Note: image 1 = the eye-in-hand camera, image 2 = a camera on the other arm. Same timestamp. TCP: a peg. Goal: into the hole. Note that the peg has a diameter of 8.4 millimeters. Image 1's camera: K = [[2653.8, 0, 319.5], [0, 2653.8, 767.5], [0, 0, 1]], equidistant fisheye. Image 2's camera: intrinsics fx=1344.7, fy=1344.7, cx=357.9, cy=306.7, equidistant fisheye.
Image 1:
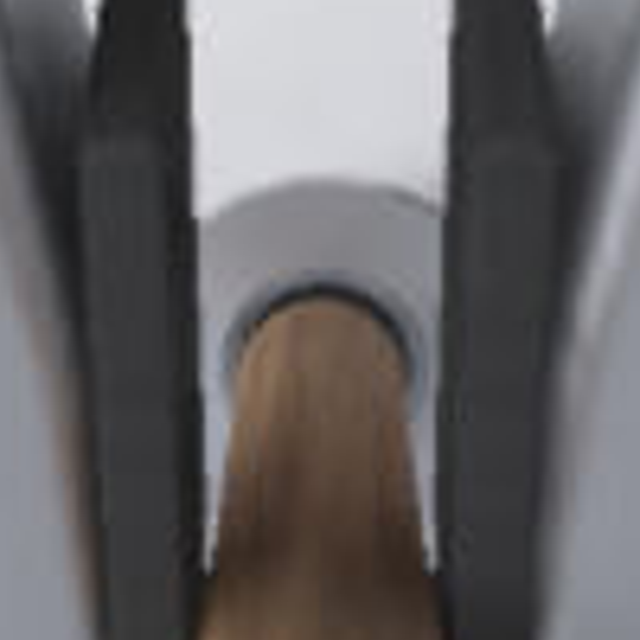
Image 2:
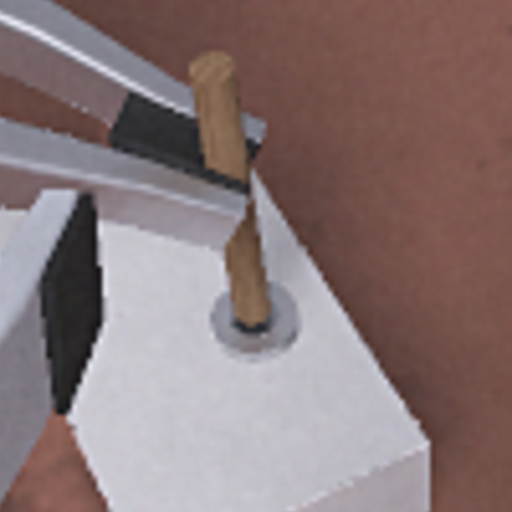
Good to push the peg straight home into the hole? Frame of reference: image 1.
Yes. It's lined up and straight, so slide it straight in.
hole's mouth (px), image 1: (324, 370)
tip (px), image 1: (320, 381)
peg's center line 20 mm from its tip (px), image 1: (320, 474)
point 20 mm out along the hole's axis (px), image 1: (324, 460)
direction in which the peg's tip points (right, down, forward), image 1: [0.00, -0.35, 0.94]
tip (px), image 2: (252, 308)
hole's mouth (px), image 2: (254, 315)
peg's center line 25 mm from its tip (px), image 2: (240, 239)
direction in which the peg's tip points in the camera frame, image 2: [0.04, 0.58, 0.82]
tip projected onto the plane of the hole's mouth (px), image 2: (253, 316)
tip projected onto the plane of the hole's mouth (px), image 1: (320, 368)
